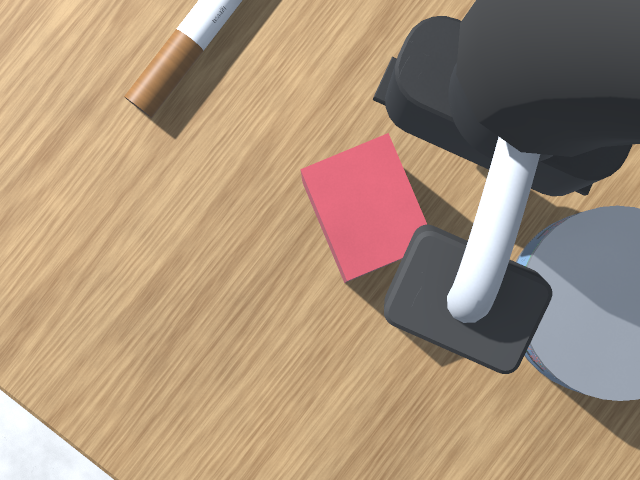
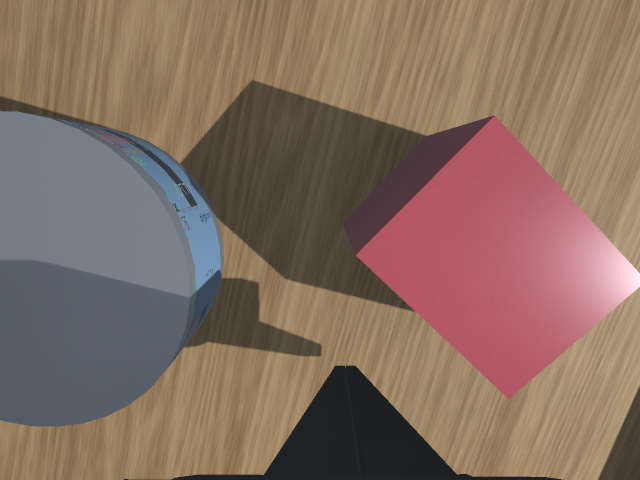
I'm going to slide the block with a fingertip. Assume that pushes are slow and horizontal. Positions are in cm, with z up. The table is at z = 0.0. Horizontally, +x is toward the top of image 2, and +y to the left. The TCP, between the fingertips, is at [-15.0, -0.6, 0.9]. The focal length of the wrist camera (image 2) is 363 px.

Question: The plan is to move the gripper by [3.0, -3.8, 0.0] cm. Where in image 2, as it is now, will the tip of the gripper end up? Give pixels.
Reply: [459, 290]

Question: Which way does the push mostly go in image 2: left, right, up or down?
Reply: right

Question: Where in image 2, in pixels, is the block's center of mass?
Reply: [461, 246]

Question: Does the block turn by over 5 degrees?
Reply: Yes
